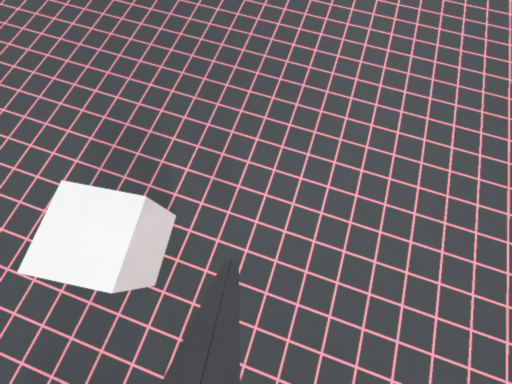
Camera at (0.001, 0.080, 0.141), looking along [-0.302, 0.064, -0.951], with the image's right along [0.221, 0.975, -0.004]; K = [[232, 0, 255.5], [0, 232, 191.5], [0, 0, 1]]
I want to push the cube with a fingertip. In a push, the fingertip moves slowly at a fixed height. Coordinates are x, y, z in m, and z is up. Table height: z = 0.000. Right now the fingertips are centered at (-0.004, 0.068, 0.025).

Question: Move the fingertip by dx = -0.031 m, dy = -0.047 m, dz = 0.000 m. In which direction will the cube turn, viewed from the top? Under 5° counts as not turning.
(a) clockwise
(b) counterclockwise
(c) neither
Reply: b

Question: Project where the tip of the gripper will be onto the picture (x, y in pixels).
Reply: (128, 222)

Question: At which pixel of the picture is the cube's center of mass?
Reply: (112, 238)

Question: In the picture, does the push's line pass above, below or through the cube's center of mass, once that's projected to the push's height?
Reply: Above it
